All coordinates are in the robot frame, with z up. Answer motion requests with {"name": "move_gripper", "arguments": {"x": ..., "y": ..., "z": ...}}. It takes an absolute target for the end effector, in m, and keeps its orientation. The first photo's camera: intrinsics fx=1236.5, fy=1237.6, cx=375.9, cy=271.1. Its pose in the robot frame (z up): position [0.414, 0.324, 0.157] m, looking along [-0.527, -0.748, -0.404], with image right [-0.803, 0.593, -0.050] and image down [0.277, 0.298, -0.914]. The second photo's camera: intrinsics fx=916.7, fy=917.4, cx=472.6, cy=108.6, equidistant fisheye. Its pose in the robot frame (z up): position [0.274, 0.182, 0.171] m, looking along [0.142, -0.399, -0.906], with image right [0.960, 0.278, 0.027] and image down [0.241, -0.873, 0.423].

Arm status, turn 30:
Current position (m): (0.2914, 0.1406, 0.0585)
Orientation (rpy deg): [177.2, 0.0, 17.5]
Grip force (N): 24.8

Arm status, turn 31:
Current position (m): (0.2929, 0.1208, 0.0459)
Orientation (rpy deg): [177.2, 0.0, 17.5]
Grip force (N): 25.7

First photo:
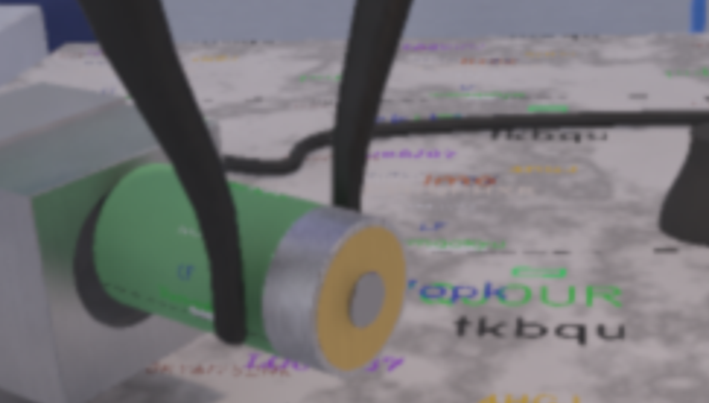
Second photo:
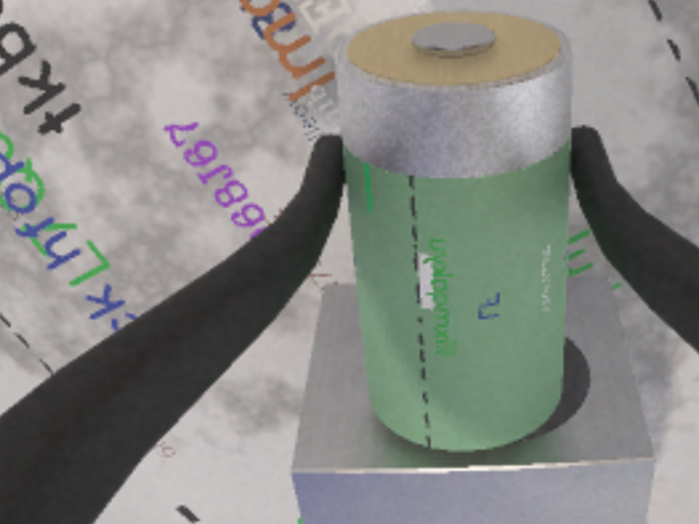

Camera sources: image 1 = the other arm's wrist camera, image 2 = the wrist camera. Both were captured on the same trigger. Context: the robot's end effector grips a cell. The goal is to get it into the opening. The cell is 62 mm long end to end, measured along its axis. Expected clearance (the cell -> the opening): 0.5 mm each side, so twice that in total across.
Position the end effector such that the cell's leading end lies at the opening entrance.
{"name": "move_gripper", "arguments": {"x": 0.2978, "y": 0.1214, "z": 0.0426}}
